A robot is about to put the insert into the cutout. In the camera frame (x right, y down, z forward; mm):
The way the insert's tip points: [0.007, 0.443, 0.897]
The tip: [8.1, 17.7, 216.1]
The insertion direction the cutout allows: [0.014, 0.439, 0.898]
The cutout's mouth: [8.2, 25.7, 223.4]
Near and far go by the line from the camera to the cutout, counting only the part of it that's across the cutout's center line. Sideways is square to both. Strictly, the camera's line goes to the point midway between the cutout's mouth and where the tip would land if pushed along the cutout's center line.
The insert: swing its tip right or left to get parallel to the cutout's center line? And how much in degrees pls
0.4° right
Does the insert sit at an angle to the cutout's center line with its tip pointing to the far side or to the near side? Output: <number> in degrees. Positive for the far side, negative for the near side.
-0.3
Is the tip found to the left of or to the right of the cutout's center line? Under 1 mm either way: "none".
none
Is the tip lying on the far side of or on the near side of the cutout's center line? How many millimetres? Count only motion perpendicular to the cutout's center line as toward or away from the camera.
3.9 mm to the far side
